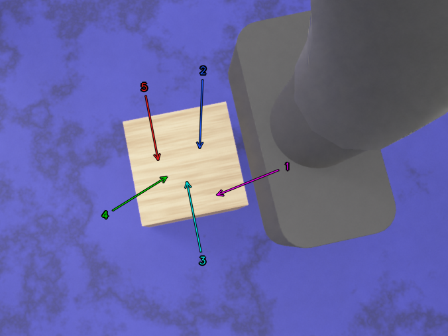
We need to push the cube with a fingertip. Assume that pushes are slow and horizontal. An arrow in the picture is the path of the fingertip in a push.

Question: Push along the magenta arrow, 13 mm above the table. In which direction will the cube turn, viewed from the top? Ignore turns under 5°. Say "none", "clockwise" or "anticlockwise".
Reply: clockwise
